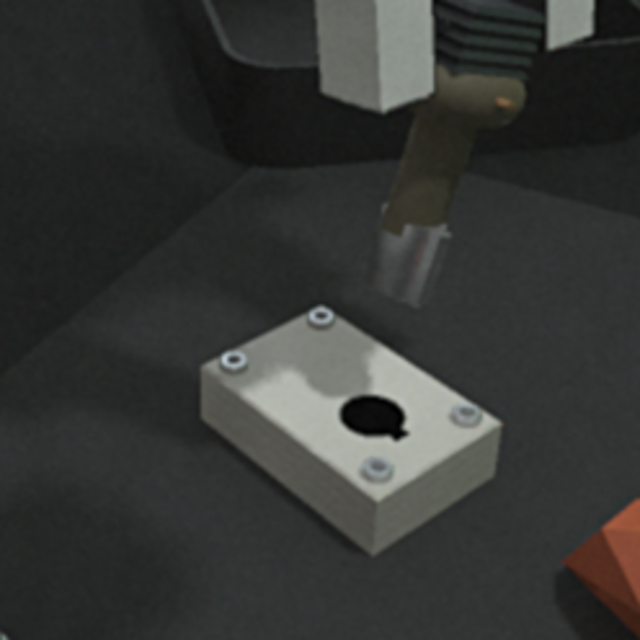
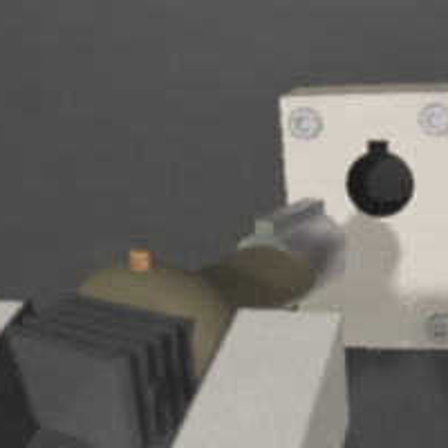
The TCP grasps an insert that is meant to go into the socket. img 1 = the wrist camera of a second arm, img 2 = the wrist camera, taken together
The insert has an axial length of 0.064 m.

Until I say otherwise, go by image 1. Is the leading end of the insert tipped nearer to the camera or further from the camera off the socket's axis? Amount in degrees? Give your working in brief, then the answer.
If it were straight, the insert would be seen about 56° from end-on
It's seen about 71° from end-on
Its tail end leans 71 - 56 = 15° further from the camera, so its leading end points nearer to the camera
Answer: 15° nearer

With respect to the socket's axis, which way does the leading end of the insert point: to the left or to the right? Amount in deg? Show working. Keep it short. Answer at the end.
Leading end at [391, 287]
50 mm back along its center line: [466, 65]
If it were straight, that would be at [407, 74]
The difference has a component of 59.2 px to the right
At about 5.12 px/mm, that's 59.2 / 5.12 = 11.6 mm
Its tail end leans asin(11.6 / 50) = 13° that way, so its leading end points to the left
Answer: 13° left

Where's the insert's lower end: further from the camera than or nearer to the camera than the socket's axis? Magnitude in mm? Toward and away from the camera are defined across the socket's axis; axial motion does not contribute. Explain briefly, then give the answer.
Image 1: leading end at [391, 287], socket at [372, 415]
Image 2: leading end at [317, 245], socket at [379, 184]
Let g be the gap along the axis, d the offset away from image 1's camera, and s the offset to the right in image 1
s ≈ 1.9 mm
In image 1 it looks 27.5 mm out along the axis: 0.77 g + 0.64 d = 27.5
In image 2 it looks 15.5 mm out along the axis: 0.28 g + 0.93 d - 0.26 s = 15.5
Solving: g = 28.6 mm, d = 8.6 mm
Answer: 8.6 mm further
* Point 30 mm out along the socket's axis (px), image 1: [380, 304]
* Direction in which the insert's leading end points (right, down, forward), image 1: [-0.26, 0.91, 0.33]
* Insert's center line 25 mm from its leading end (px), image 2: [237, 290]
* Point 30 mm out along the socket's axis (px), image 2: [355, 224]
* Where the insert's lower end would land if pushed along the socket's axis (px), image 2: [345, 204]
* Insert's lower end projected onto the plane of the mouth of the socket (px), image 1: [382, 391]
